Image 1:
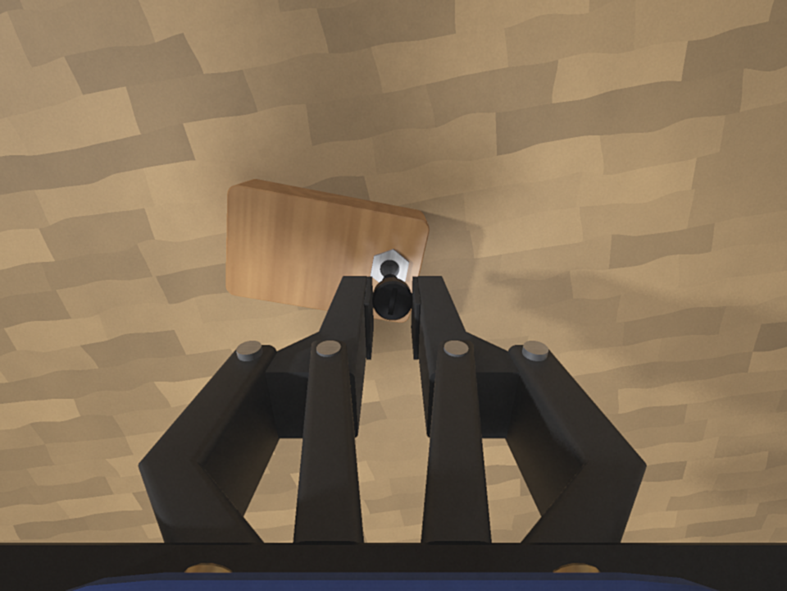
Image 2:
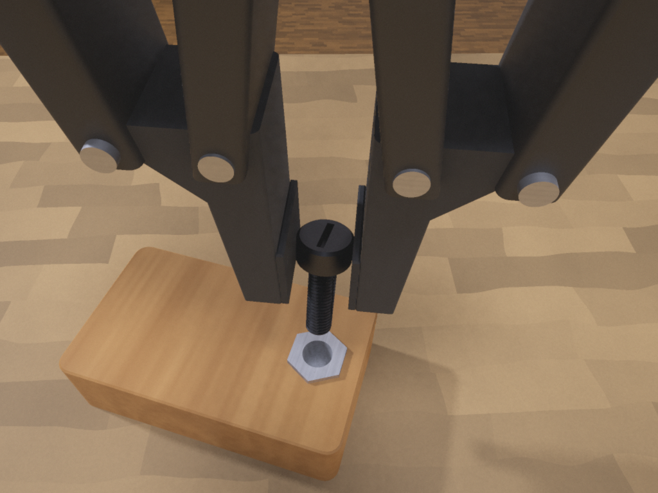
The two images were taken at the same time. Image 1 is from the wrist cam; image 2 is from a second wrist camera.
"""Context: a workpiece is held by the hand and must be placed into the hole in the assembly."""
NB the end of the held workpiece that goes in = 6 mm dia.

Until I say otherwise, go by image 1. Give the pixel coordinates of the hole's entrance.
(389, 269)
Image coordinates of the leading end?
(390, 281)
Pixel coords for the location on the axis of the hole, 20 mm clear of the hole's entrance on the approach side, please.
(390, 289)
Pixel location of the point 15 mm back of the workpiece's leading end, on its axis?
(391, 291)
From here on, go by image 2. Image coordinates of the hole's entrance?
(317, 353)
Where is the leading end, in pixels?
(318, 326)
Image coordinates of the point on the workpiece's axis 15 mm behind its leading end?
(322, 279)
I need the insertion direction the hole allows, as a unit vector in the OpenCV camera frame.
[-0.02, 0.65, 0.76]
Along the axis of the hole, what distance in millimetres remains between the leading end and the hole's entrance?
13.2 mm
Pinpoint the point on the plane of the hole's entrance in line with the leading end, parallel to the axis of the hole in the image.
(317, 353)
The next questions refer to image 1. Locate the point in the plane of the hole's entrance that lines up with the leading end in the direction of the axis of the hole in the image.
(390, 269)
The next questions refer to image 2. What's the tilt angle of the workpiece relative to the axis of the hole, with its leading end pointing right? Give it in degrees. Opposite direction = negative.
-2
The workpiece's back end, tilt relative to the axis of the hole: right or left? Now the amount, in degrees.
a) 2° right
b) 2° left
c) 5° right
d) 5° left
a
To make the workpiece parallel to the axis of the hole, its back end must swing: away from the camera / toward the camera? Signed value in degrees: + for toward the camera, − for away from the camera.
9
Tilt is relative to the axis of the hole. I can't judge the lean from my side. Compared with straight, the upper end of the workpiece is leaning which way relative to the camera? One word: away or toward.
away
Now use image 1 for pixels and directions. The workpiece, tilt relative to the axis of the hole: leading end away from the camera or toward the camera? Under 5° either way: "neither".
away
